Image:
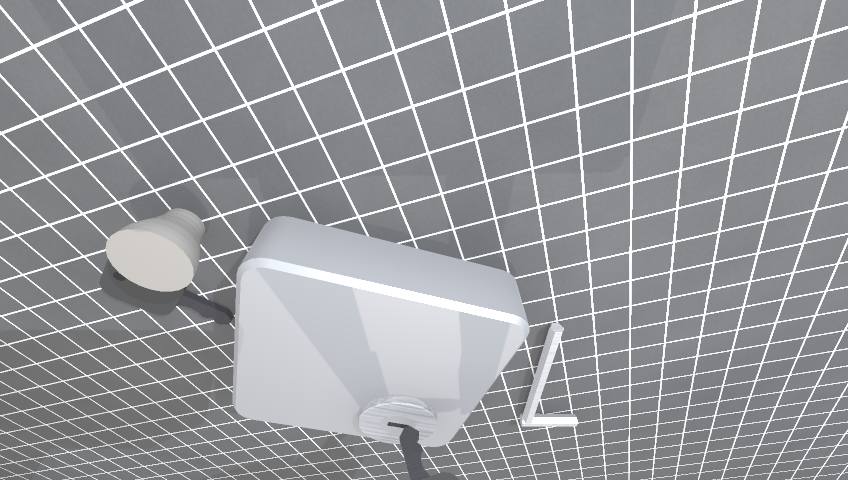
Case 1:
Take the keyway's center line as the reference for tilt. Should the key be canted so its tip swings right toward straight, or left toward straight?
Right
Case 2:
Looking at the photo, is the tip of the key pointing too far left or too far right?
It's pointing too far left.
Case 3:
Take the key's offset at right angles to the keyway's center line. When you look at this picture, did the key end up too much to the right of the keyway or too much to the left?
right
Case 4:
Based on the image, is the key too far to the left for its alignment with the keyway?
No
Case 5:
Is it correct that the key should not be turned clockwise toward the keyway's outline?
No
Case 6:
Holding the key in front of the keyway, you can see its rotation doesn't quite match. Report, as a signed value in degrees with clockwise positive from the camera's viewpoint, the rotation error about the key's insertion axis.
-18.7 degrees
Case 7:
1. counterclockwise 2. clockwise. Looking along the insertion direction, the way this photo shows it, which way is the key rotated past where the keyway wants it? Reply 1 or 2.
1
